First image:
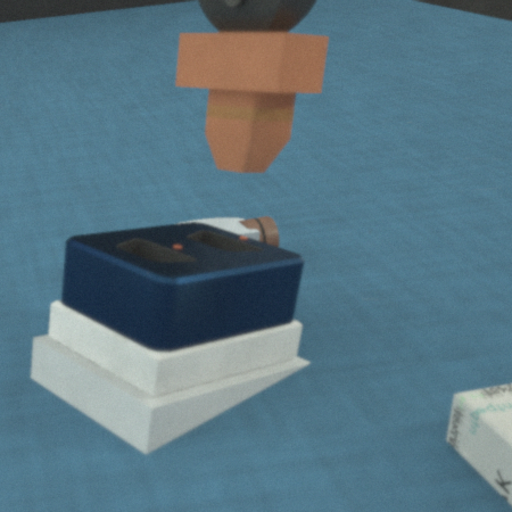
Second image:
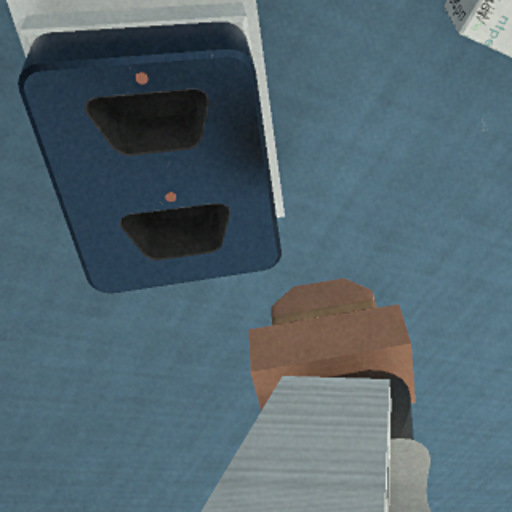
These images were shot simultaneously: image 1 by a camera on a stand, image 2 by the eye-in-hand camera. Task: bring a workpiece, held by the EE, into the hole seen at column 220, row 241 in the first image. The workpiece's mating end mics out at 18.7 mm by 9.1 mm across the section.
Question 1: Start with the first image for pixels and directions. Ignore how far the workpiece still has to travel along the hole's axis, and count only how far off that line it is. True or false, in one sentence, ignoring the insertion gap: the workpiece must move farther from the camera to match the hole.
True, it must move farther from the camera.
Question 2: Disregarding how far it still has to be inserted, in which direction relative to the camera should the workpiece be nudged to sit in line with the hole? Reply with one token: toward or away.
away
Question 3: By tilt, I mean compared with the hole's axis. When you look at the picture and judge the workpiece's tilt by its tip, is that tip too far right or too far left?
The tip is too far right.
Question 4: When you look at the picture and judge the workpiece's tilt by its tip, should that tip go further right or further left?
The tip should go further left.
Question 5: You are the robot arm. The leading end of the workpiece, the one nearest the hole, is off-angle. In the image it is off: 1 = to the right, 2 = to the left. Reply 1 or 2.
1
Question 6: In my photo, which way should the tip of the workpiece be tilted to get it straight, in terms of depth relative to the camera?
Away from the camera
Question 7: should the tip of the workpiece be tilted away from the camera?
yes
